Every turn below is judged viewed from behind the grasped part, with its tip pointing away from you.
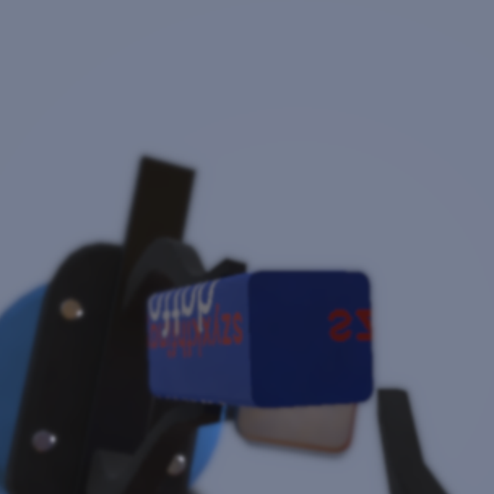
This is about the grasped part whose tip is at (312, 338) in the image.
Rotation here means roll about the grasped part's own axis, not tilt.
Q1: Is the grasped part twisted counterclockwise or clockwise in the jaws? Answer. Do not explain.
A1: clockwise
